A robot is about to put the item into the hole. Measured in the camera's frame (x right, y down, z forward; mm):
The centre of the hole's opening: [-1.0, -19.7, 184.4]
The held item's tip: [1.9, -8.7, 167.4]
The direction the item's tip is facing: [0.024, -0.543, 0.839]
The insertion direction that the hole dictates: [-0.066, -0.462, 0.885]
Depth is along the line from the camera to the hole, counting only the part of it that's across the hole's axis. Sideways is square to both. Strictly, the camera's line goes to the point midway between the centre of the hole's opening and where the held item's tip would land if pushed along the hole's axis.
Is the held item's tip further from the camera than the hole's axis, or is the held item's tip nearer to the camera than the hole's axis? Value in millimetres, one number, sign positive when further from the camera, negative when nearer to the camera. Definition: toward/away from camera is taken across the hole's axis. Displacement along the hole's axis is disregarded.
2.1

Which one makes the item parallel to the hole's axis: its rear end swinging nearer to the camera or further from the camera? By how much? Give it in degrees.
Nearer, 4°

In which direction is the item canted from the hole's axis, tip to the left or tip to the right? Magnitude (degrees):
Right, 6°

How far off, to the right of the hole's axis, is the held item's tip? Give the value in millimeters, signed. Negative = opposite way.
1.3
